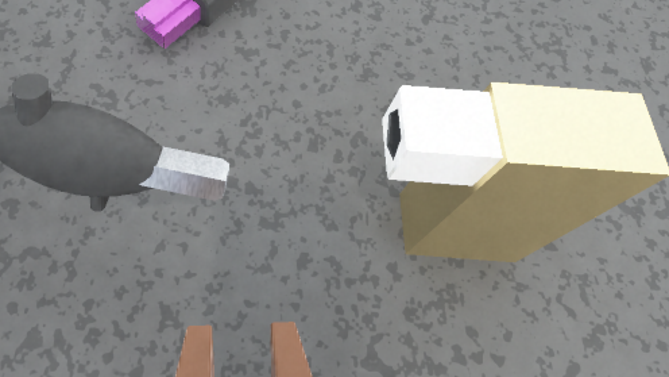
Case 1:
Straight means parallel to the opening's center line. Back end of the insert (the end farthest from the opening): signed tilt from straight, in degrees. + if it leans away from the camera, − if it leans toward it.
3°
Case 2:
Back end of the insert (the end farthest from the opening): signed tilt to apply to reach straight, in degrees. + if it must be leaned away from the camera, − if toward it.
-3°
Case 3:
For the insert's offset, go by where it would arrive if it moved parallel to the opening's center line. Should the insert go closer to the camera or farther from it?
Closer
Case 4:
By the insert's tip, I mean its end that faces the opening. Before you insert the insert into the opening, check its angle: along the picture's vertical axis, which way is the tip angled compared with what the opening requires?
Down
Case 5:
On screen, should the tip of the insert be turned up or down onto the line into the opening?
up
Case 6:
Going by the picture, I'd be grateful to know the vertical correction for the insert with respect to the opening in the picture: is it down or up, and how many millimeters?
Up, 11 mm
